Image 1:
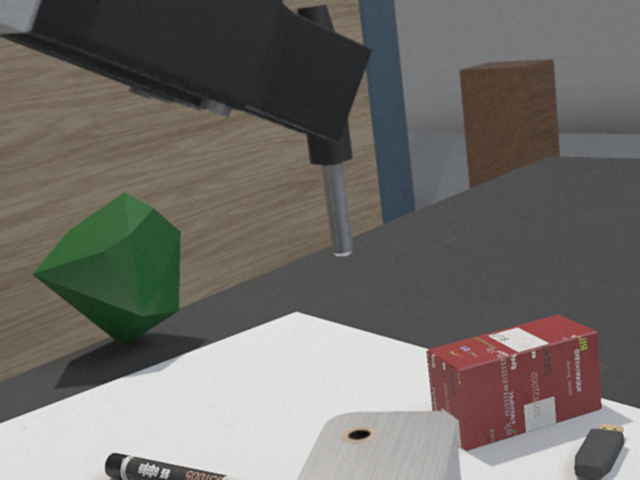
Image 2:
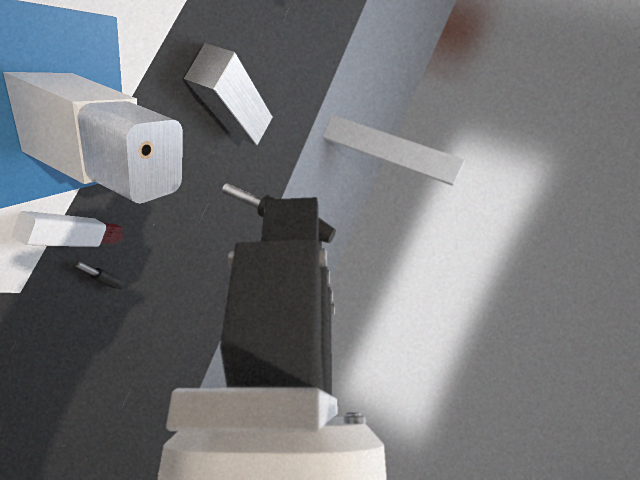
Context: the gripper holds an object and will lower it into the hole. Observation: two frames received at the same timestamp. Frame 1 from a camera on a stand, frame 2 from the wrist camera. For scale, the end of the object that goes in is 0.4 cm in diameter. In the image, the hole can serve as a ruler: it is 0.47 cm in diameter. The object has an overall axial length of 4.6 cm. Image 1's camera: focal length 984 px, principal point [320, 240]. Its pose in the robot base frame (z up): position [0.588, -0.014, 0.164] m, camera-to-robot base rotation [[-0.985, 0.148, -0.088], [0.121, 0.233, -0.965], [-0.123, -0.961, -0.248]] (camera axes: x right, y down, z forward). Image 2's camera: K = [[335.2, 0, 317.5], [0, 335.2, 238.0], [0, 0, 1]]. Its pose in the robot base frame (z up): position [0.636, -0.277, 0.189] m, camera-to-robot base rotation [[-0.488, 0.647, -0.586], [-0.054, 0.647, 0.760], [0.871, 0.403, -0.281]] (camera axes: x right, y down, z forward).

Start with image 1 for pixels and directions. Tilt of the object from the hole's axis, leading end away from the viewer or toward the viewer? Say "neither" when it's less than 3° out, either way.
neither

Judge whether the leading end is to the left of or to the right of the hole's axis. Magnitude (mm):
right, 1 mm

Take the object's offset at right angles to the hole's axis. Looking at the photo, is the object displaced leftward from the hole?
No

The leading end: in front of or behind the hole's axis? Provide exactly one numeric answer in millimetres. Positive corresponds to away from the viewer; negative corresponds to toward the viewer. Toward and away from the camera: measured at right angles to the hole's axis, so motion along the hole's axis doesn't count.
-2

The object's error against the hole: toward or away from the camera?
Toward

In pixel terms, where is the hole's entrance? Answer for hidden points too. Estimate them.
[359, 434]

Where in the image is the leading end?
[343, 253]

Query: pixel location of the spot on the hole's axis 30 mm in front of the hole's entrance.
[341, 293]

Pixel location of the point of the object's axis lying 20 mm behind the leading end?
[330, 149]

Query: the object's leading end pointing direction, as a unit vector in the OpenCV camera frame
[0.13, 0.96, 0.24]

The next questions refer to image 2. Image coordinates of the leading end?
[224, 187]

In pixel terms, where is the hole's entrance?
[146, 150]

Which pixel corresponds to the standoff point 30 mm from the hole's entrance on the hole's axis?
[204, 176]

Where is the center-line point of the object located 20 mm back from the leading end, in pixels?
[268, 207]

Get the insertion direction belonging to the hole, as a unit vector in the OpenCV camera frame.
[-0.87, -0.40, 0.28]

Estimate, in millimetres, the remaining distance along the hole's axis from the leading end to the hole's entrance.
38 mm

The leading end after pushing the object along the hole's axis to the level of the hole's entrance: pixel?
[150, 154]

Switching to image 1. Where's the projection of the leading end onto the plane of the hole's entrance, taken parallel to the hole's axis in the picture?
[365, 439]

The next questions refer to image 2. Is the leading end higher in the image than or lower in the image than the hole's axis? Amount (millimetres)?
lower, 1 mm

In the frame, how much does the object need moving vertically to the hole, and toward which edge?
1 mm, toward the top edge
